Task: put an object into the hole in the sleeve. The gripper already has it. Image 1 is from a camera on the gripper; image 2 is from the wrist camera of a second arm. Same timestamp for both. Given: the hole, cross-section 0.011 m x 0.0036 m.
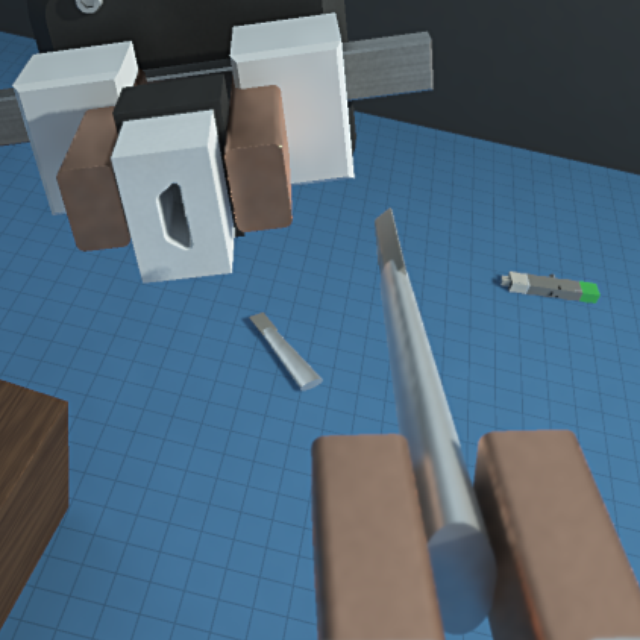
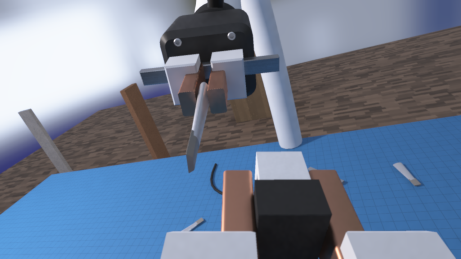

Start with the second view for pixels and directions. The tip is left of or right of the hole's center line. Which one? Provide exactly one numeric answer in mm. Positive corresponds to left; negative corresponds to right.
29.9

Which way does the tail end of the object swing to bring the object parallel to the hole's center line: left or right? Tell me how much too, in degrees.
Left, 0.2°

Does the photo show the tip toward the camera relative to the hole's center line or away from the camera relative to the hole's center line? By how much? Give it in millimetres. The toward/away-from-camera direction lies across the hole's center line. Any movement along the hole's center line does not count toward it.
Away, 2.9 mm

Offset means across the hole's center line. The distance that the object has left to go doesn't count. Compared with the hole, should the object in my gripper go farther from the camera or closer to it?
It should go closer to the camera.

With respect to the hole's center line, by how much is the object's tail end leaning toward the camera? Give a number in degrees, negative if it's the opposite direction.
0.0
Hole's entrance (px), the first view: (173, 217)
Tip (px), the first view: (384, 238)
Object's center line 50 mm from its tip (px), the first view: (444, 516)
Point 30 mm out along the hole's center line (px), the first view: (151, 339)
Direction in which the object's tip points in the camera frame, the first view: [0.01, -0.55, 0.84]
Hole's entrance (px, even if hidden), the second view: (275, 176)
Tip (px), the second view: (190, 163)
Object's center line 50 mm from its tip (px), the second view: (203, 100)
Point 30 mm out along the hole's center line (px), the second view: (266, 126)
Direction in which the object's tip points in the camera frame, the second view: [-0.01, 0.56, -0.83]
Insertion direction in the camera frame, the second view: [-0.01, 0.56, -0.83]
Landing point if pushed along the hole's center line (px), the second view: (186, 182)
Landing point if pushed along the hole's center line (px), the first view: (377, 207)

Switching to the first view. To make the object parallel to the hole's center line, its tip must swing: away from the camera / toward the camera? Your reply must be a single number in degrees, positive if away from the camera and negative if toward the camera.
0.0
